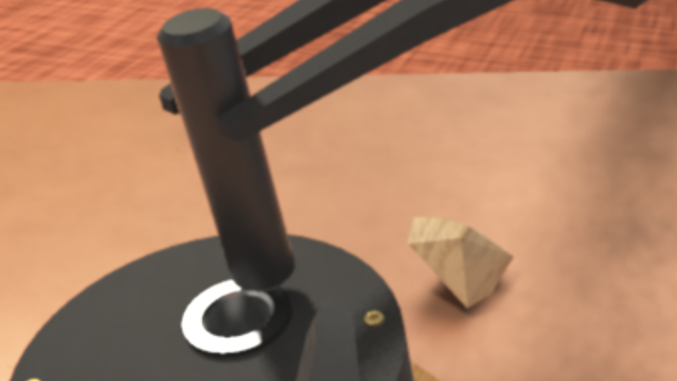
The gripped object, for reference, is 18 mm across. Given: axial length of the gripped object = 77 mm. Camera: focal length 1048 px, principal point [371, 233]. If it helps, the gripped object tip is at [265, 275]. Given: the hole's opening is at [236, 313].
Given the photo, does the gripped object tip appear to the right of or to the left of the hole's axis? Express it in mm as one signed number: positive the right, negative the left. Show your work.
Tip at [265, 275], hole at [236, 313]
Gap along the axis ≈ 4.8 mm
Pushed straight in, it lands at [268, 289]
Its miss has a component of 37.1 px to the right
Scale that way ≈ 3.66 px/mm
Offset = 37.1 / 3.66 = 10.1 mm
Answer: 10.1
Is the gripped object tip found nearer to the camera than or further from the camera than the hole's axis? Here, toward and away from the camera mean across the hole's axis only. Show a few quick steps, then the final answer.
Tip at [265, 275], hole at [236, 313]
Gap along the axis ≈ 4.8 mm
Pushed straight in, it lands at [268, 289]
Its miss has a component of 14.6 px further from the camera
Scale that way ≈ 2.26 px/mm
Offset = 14.6 / 2.26 = 6.5 mm
Answer: further
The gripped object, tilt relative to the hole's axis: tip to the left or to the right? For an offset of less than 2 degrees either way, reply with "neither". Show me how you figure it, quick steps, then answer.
Tip at [265, 275]
50 mm back along its center line: [219, 119]
If it were straight, that would be at [223, 120]
The difference has a component of 3.2 px to the left
At about 4.06 px/mm, that's 3.2 / 4.06 = 0.8 mm
Its tail end leans asin(0.8 / 50) = 1° that way, so its tip points to the right
Answer: neither
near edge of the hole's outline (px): [242, 334]
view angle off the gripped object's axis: 54 degrees
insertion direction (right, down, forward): [0.14, 0.79, 0.59]
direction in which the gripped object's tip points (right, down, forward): [0.17, 0.80, 0.58]
